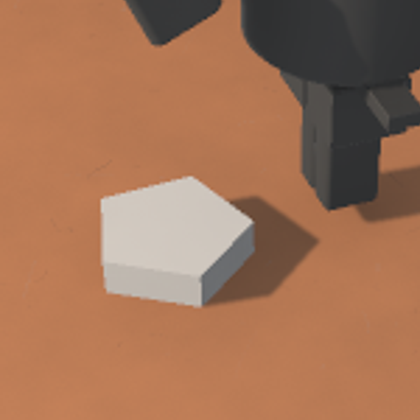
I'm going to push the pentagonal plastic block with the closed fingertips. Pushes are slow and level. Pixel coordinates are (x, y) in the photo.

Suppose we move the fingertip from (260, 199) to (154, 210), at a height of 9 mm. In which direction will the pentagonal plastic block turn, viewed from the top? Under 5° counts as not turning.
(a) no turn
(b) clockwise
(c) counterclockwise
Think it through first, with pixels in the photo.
In the photo, it goes mostly left.
The center of mass is at (171, 241).
The push's line passes above the center of mass.
Pushing left, above the center of mass, turns it counterclockwise.
Answer: c
